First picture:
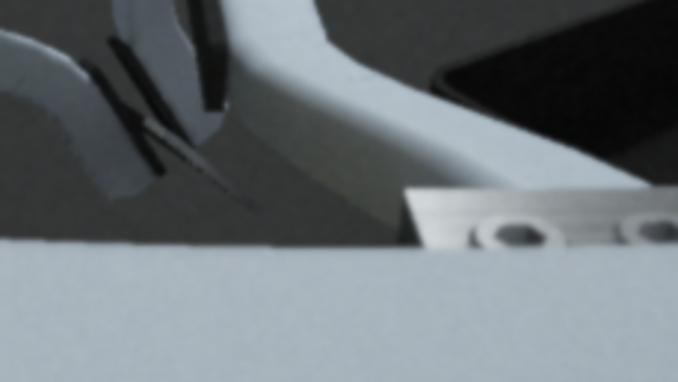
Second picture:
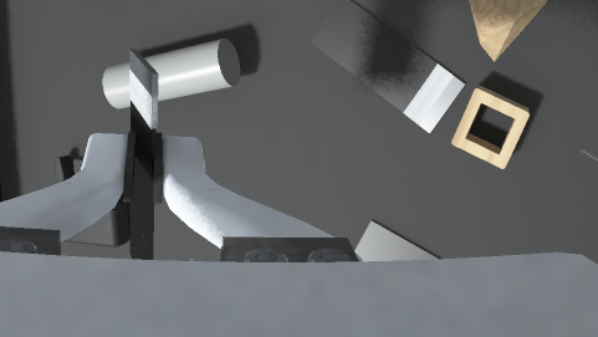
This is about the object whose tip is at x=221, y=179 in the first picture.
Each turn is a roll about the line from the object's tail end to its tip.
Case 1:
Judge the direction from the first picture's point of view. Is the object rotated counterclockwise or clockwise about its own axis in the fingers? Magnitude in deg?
14° counterclockwise

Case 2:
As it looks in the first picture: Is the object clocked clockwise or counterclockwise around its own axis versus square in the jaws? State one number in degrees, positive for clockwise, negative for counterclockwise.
-14

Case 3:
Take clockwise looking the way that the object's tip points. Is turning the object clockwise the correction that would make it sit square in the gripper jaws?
No
